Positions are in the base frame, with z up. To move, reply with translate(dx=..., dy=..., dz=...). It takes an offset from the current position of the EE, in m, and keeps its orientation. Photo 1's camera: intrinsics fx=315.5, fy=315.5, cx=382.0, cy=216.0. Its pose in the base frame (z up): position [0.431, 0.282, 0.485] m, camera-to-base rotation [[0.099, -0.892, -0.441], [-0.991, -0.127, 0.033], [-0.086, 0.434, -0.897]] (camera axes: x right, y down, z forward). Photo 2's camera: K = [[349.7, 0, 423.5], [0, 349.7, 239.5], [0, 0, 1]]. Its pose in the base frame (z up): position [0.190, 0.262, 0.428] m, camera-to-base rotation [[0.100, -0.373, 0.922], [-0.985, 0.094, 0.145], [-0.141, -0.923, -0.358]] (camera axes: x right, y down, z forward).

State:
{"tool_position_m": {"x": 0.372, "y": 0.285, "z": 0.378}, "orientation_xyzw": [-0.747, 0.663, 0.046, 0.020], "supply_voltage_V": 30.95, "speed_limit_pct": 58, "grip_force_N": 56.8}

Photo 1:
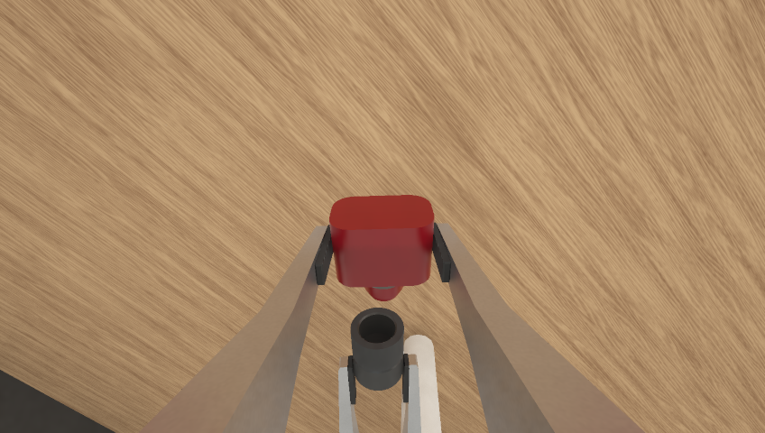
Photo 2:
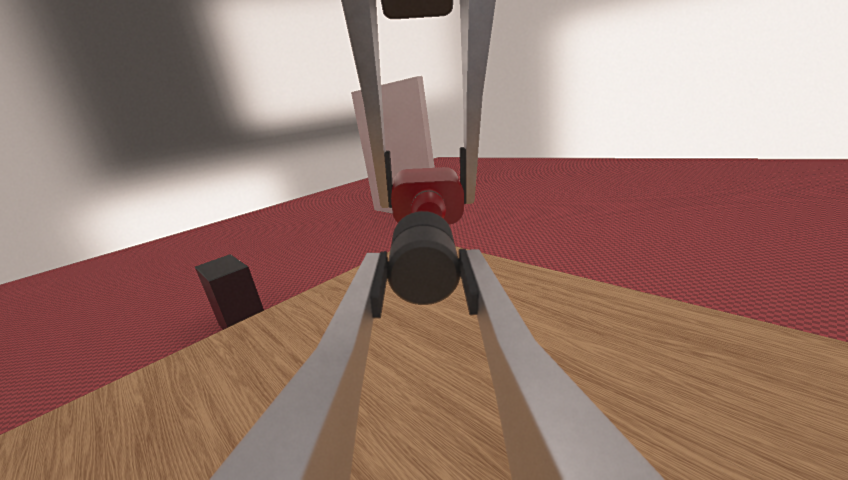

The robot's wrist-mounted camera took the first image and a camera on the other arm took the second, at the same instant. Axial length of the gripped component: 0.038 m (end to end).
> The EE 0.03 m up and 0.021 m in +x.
translate(dx=0.021, dy=0.000, dz=0.030)
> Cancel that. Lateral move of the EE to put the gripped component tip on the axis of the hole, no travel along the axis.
translate(dx=0.000, dy=0.004, dz=-0.002)
